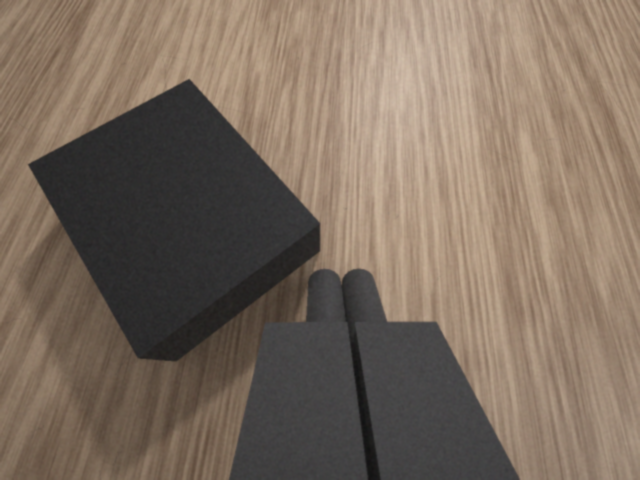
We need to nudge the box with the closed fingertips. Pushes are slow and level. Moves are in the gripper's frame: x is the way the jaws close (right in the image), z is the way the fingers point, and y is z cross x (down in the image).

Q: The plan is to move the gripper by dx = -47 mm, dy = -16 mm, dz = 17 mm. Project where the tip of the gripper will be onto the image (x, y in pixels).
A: (231, 237)

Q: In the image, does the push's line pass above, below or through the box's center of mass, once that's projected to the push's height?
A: Through it

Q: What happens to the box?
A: It slides along with almost no turn.

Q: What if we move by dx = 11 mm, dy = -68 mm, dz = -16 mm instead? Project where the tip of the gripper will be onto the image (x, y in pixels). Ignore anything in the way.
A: (388, 115)

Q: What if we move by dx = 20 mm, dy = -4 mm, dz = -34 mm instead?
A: (411, 336)

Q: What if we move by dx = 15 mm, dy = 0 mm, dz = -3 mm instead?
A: (377, 293)

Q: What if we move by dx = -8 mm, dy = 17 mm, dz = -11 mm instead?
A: (320, 338)
